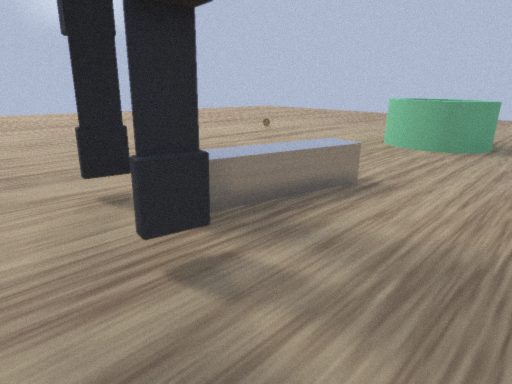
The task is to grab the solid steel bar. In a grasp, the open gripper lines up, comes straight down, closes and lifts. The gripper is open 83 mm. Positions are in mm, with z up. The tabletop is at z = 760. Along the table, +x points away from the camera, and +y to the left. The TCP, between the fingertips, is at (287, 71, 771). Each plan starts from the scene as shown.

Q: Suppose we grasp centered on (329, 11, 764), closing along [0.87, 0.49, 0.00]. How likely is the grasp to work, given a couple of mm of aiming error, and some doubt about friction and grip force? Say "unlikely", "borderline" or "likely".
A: likely

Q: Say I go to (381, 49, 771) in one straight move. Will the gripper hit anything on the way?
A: Yes

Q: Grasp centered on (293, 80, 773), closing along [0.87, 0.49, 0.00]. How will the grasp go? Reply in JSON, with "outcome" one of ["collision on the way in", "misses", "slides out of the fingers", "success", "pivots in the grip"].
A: {"outcome": "misses"}

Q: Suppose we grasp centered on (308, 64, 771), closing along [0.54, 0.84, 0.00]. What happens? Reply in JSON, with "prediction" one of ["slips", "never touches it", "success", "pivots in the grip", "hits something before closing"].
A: {"prediction": "pivots in the grip"}

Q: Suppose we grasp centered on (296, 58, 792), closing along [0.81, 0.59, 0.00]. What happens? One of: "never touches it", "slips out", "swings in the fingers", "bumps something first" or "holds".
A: never touches it

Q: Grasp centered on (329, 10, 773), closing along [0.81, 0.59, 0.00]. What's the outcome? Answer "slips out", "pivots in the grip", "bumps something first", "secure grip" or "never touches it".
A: secure grip

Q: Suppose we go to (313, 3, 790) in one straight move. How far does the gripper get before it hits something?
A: All the way

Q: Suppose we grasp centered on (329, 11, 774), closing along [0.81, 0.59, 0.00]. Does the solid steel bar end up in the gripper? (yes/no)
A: yes

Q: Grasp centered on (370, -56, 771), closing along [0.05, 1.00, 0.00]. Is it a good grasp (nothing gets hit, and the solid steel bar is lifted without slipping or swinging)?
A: No

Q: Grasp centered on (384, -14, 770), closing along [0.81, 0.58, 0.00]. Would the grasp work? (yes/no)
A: no

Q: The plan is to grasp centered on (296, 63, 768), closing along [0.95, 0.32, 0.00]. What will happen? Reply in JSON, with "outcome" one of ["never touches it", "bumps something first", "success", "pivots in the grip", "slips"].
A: {"outcome": "pivots in the grip"}

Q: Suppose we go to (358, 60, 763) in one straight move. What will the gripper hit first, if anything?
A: The solid steel bar
